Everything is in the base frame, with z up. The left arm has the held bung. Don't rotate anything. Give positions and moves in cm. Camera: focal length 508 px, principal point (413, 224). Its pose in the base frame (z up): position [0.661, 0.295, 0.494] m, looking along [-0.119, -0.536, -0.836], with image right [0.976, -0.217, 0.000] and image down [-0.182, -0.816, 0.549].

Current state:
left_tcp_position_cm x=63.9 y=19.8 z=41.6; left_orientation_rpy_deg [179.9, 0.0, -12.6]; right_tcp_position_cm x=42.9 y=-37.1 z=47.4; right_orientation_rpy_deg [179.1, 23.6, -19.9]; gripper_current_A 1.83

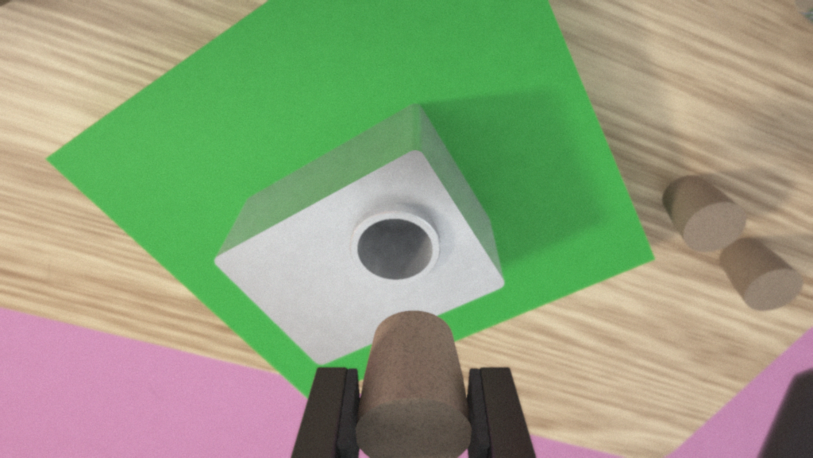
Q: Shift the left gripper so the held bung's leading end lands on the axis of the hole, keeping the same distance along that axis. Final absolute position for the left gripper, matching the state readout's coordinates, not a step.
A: x=63.3 y=19.9 z=41.6

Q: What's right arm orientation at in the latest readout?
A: [179.1, 23.6, -19.9]
